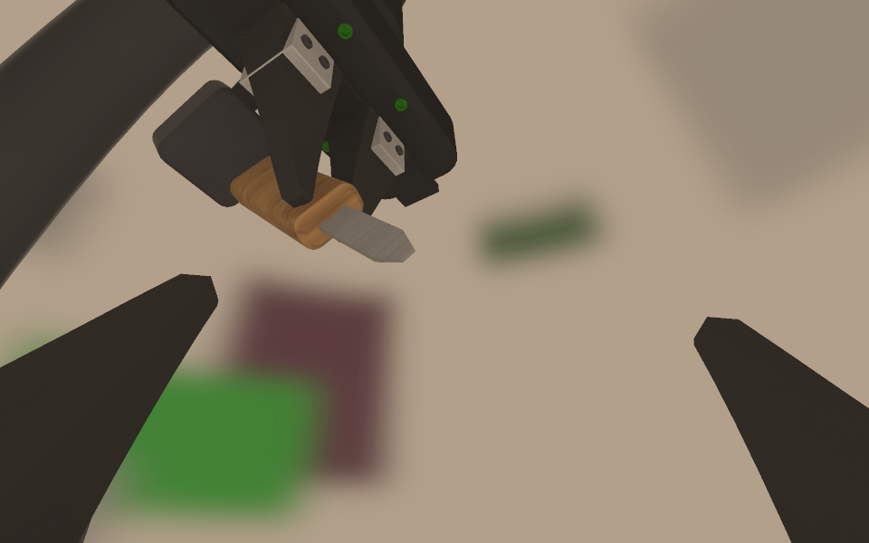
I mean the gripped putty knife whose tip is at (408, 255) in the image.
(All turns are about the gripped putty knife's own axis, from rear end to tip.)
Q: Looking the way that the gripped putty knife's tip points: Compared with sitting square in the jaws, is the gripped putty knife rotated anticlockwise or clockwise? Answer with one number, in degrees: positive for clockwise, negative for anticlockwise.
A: -17

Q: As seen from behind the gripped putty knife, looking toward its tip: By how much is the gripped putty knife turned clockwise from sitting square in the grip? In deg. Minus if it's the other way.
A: -17
